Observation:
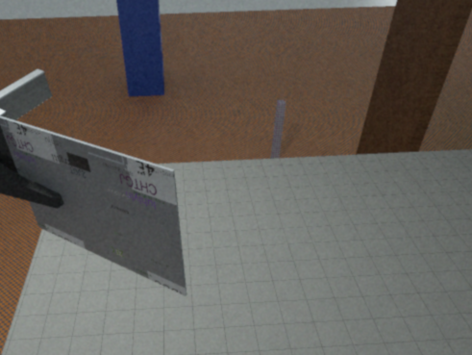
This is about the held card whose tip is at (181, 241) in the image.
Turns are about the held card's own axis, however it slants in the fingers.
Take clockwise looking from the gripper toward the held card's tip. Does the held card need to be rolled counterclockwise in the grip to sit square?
No

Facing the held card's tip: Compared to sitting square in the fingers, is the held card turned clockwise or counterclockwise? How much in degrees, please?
8° clockwise

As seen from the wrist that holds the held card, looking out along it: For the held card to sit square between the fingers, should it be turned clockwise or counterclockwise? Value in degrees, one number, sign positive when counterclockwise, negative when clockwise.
-8

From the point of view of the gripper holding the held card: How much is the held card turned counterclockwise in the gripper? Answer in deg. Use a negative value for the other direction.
8
